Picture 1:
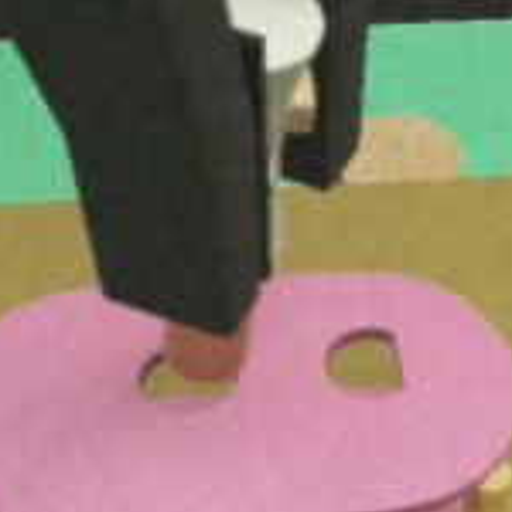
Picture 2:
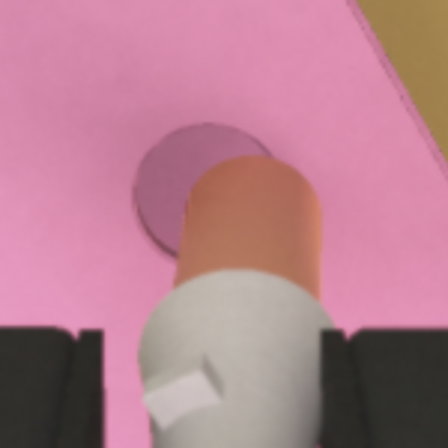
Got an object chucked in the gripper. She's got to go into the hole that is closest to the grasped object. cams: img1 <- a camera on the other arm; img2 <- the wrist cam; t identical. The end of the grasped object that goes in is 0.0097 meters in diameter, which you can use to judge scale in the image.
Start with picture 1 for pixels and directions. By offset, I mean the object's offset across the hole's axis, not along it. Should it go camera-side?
Yes.
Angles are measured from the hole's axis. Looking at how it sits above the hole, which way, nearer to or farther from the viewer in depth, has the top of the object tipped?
Toward the viewer
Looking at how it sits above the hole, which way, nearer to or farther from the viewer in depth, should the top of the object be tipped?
Away from the viewer
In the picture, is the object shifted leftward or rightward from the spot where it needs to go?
It's shifted rightward.
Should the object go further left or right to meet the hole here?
left
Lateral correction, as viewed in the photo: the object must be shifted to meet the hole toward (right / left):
Left
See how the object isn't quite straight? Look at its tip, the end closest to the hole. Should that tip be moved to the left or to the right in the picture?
Right
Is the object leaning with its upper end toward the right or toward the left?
Its upper end is leaning toward the right.
